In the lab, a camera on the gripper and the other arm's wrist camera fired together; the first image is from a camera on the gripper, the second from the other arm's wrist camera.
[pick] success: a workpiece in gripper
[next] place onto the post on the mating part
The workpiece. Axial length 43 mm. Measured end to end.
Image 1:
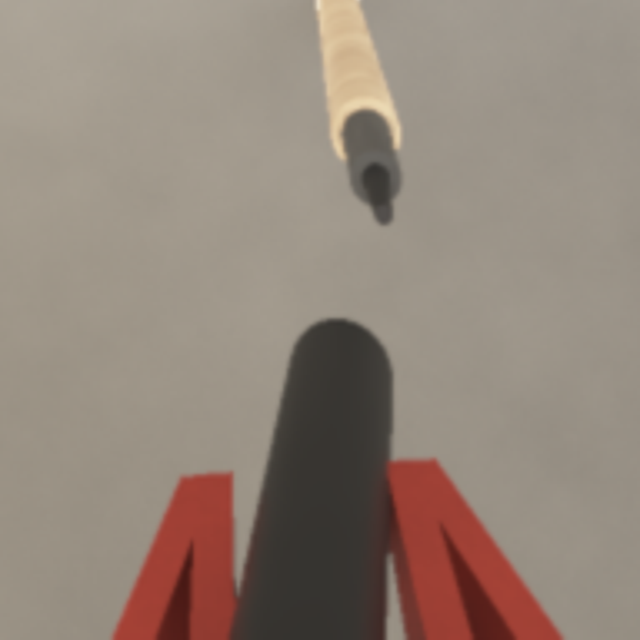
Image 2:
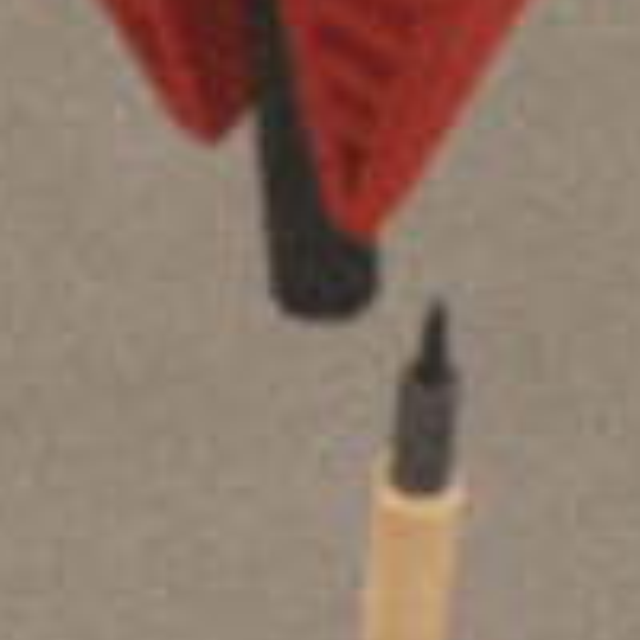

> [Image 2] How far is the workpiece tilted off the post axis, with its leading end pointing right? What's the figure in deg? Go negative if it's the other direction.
+6

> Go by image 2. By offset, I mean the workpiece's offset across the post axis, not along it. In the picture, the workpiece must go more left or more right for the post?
More right

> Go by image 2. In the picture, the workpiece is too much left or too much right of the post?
Too much left

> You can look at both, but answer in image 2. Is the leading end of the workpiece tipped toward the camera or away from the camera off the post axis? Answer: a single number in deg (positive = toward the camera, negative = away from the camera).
+4

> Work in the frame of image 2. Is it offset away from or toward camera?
Toward

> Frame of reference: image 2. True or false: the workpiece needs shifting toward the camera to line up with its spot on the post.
False
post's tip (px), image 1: [383, 215]
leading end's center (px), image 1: [340, 373]
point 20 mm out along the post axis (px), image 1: [407, 322]
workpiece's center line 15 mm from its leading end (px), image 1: [326, 491]
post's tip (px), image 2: [438, 304]
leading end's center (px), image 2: [325, 289]
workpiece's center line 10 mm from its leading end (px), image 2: [318, 196]
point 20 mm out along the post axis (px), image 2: [457, 132]
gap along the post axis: 7.0 mm
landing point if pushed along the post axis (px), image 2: [323, 346]
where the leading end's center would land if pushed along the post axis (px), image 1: [337, 331]

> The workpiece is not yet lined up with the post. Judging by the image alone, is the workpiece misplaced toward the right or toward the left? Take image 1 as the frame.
Toward the left

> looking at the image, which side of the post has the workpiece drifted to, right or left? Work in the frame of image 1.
left
